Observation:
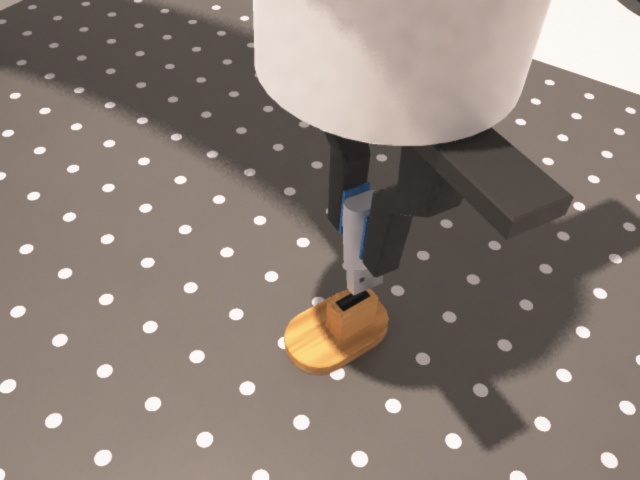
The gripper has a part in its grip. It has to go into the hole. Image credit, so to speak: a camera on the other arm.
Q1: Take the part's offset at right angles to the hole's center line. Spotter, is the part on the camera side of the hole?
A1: Yes
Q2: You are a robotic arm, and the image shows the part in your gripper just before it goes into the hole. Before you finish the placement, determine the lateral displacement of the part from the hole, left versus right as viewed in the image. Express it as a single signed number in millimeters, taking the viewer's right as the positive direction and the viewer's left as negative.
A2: +3.5 mm
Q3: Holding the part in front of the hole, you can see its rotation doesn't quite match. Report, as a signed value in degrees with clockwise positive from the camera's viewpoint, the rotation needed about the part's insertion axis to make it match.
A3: -6 degrees
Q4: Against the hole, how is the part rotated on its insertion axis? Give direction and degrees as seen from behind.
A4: Clockwise 6°
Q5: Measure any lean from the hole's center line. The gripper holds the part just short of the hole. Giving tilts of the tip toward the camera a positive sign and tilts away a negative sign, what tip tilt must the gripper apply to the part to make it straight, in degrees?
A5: -8°
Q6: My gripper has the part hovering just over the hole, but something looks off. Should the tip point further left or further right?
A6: Further left.
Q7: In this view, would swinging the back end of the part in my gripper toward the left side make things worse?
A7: Yes
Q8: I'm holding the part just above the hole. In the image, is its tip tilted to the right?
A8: Yes
